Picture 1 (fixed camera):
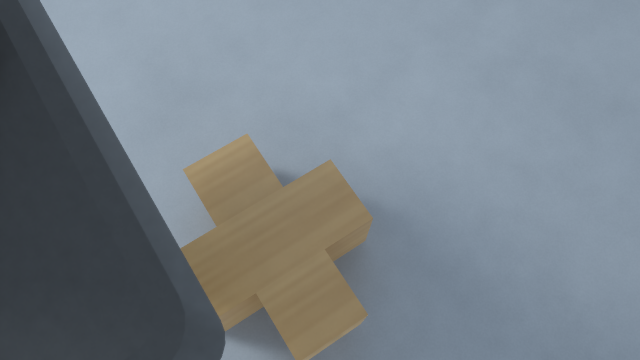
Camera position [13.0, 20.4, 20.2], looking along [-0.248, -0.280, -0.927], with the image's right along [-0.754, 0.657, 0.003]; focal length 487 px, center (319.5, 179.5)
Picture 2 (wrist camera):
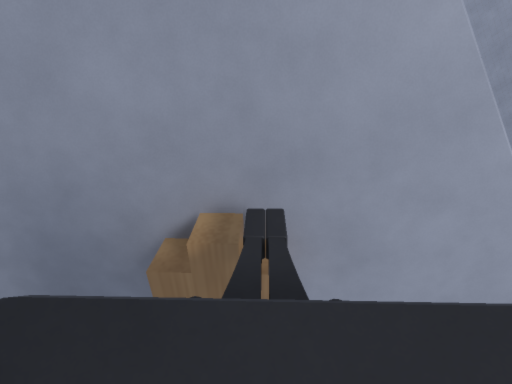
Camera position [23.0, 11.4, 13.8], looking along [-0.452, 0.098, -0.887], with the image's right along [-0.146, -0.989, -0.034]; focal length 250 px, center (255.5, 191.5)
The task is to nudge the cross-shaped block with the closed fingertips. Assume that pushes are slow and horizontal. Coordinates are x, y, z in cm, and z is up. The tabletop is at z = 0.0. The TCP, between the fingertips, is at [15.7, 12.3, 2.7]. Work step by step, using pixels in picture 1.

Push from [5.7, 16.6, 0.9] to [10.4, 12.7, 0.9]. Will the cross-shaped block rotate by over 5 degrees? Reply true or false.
Center of mass: [273, 248]
Path: [388, 180] to [244, 184]
Looking along the push, its line passes 3.0 cm right of the center of mass.
Pushing on the right turns it counterclockwise.
Answer: true
